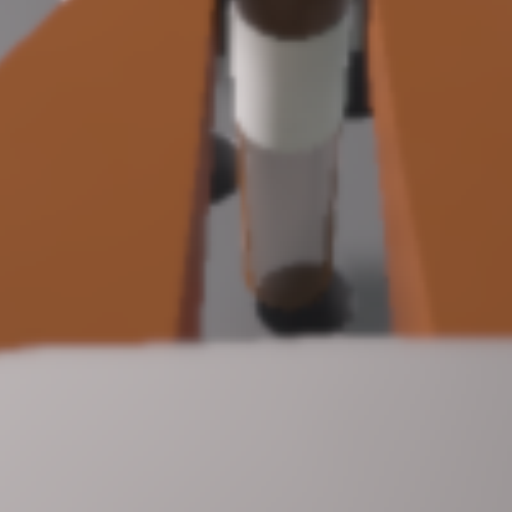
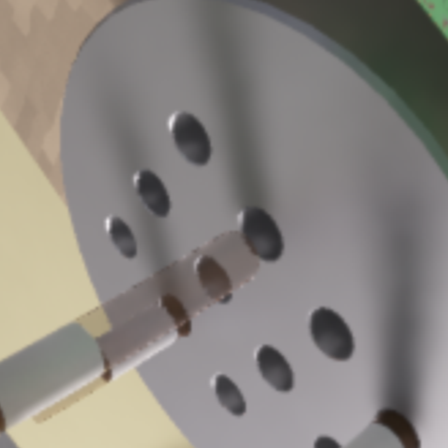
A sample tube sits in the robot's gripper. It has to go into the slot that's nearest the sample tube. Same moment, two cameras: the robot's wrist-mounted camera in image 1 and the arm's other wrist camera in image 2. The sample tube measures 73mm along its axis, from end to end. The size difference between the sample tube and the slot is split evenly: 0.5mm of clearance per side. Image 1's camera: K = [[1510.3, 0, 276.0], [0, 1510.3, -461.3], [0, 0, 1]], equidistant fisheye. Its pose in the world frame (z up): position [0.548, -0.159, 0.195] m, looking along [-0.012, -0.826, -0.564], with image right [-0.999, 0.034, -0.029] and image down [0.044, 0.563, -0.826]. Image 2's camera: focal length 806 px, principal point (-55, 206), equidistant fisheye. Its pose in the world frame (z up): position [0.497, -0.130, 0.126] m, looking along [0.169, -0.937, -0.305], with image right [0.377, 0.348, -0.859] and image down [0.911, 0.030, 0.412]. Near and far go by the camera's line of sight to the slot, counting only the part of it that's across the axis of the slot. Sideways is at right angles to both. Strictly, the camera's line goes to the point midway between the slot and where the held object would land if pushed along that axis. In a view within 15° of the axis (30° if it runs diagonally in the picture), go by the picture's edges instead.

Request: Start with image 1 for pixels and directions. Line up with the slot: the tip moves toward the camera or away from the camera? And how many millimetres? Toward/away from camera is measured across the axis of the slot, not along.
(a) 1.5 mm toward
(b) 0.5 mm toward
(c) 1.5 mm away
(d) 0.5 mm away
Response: a

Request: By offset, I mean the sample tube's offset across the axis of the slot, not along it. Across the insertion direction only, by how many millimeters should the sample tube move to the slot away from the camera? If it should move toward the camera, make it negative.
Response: -1.5 mm

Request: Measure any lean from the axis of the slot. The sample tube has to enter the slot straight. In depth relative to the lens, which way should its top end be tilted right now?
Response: Away from the lens

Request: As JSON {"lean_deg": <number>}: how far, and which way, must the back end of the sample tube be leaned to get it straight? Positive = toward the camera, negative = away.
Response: {"lean_deg": -2.9}

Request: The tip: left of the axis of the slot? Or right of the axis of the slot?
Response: left
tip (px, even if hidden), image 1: (287, 273)
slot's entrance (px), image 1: (305, 301)
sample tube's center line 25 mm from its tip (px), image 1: (289, 167)
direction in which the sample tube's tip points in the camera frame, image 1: [0.00, 0.80, 0.60]
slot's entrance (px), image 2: (260, 234)
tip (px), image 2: (241, 253)
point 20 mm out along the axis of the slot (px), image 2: (180, 284)
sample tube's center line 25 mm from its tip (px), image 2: (139, 316)
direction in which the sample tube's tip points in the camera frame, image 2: [0.85, -0.39, 0.36]
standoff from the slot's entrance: 4.4 mm
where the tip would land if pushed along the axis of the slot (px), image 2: (258, 242)
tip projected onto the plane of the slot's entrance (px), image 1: (288, 291)
